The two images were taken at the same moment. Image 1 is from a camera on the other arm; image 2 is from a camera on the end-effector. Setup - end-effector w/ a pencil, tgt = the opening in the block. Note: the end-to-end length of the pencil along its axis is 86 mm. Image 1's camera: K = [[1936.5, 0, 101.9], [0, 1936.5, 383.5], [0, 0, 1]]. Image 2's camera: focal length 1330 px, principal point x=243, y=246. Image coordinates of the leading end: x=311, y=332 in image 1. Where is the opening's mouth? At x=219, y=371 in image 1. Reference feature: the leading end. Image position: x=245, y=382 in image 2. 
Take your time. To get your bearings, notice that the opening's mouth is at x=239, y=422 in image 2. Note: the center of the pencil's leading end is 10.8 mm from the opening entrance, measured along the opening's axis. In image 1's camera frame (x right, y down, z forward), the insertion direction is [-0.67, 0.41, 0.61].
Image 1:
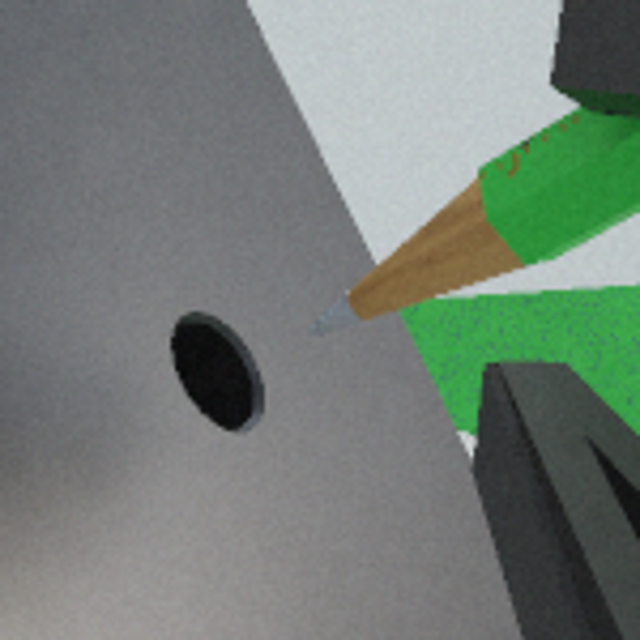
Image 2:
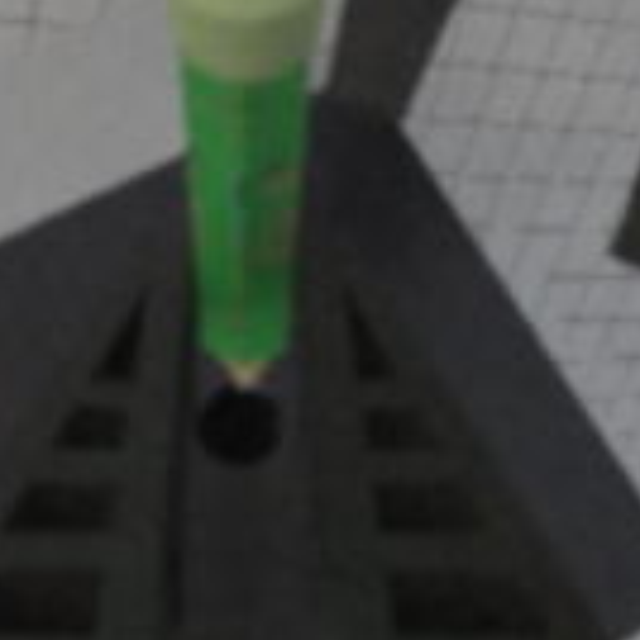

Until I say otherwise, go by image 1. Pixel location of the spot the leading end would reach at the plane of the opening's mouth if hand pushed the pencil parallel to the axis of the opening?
x=215, y=387
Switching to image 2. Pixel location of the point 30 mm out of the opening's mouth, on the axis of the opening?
x=238, y=345
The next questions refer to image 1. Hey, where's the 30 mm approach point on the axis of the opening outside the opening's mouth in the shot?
x=506, y=204
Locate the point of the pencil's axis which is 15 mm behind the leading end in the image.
x=460, y=246
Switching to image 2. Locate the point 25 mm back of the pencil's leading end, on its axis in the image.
x=245, y=309
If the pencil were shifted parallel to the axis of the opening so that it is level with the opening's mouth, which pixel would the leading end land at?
x=245, y=408
